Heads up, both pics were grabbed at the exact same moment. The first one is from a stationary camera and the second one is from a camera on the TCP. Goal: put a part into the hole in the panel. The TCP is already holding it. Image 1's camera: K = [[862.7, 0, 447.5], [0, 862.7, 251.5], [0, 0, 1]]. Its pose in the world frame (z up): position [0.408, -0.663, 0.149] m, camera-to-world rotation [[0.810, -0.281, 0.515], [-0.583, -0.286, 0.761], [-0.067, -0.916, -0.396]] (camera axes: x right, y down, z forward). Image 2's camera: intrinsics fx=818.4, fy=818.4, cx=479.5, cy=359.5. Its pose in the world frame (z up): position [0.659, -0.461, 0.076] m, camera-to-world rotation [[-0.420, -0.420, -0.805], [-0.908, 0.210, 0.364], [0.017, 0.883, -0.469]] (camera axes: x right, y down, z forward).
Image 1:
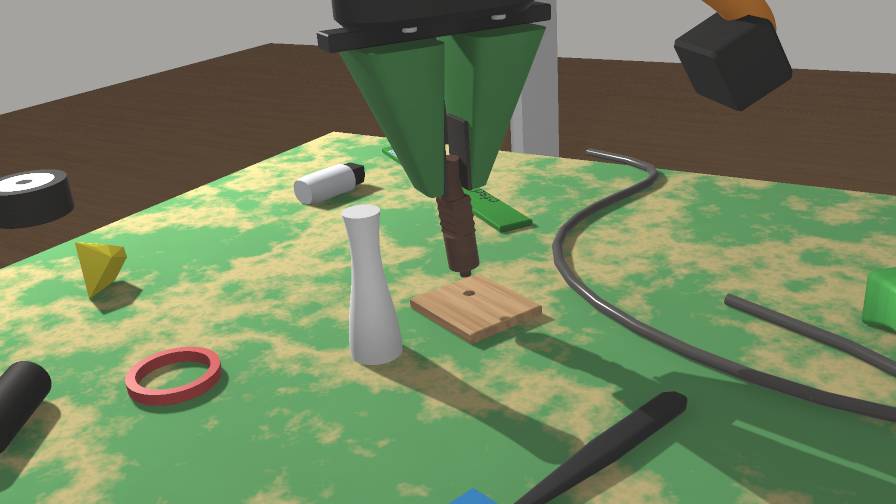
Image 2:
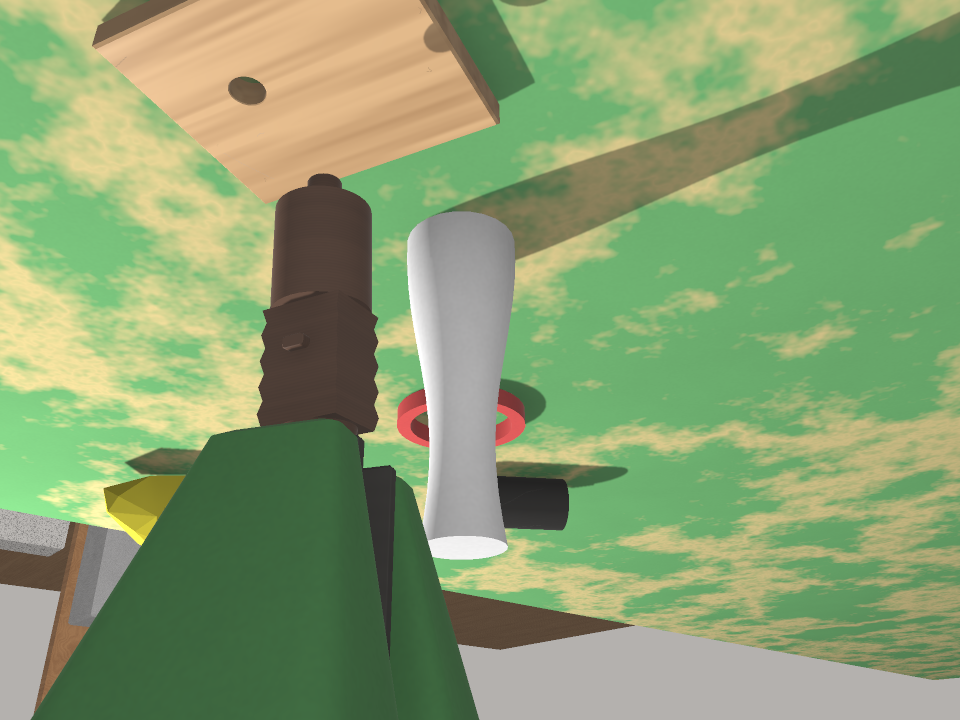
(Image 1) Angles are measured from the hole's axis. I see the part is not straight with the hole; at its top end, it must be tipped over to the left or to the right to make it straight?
It must be tipped to the right.
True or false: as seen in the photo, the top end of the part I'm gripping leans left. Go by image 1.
True
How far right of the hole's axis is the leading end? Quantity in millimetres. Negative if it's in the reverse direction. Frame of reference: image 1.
-1
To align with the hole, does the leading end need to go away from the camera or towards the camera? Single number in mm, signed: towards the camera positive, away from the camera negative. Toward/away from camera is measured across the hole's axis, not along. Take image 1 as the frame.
-12
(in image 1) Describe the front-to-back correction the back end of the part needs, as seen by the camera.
Leaning away from the camera
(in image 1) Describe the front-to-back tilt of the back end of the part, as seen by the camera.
Leaning toward the camera
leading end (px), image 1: (465, 275)
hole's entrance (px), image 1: (469, 293)
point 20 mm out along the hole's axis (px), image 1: (466, 249)
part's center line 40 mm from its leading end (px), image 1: (450, 183)
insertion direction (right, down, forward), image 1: [0.07, 0.92, 0.40]
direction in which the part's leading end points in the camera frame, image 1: [0.15, 0.89, 0.44]
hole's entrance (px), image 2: (247, 91)
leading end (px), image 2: (324, 182)
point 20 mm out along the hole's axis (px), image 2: (229, 206)
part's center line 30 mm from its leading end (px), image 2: (319, 392)
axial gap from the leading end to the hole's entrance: 14 mm
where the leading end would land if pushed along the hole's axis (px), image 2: (331, 106)
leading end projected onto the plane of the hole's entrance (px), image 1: (467, 305)
